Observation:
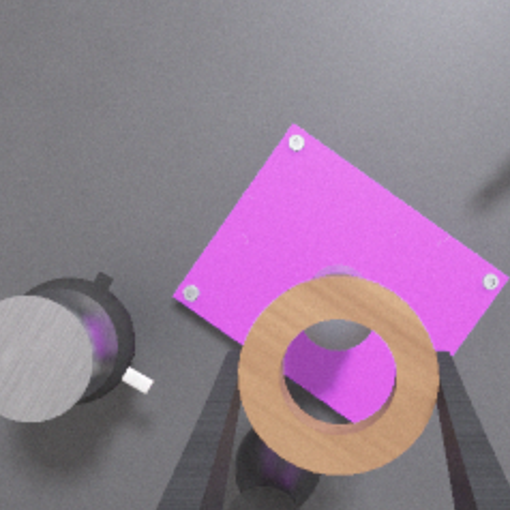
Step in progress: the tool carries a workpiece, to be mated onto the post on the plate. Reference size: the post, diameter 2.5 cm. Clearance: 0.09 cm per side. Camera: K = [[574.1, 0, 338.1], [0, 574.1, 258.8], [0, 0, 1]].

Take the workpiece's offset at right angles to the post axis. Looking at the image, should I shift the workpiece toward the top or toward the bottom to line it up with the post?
Shift it toward the top of the image.
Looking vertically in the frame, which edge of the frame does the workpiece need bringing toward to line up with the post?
The top edge
